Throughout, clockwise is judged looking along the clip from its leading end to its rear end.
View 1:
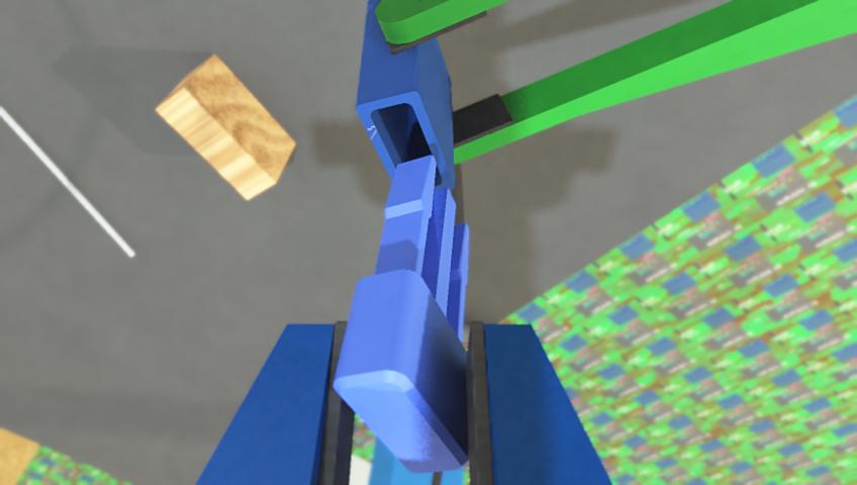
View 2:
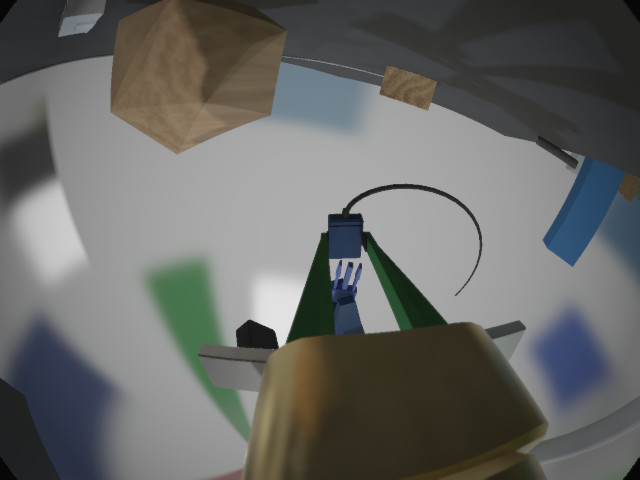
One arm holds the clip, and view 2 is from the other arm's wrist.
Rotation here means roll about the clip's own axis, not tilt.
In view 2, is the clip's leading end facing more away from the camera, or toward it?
toward

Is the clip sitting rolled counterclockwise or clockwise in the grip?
clockwise
